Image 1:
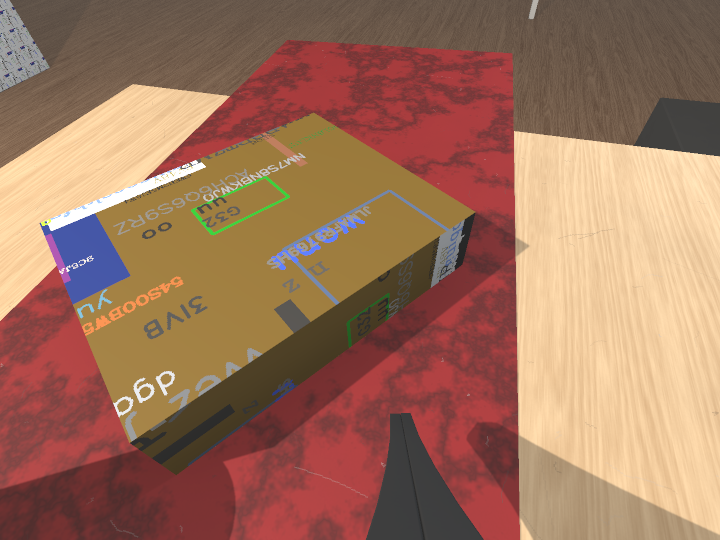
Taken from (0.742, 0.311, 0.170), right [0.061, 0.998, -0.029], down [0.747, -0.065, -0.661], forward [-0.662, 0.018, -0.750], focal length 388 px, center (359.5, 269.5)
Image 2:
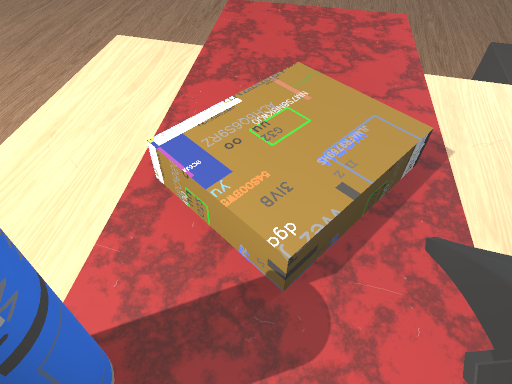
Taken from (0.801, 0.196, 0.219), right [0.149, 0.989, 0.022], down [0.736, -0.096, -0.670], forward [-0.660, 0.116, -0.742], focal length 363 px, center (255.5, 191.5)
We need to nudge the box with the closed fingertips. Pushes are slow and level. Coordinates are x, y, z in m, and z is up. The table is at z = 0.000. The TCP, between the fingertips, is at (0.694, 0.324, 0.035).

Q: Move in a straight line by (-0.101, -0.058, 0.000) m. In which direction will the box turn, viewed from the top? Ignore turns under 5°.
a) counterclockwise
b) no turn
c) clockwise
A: b

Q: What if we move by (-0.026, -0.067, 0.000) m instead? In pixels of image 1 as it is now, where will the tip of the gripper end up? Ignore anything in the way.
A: (217, 367)

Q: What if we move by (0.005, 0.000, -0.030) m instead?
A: (397, 463)

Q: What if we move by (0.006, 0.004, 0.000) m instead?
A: (414, 440)
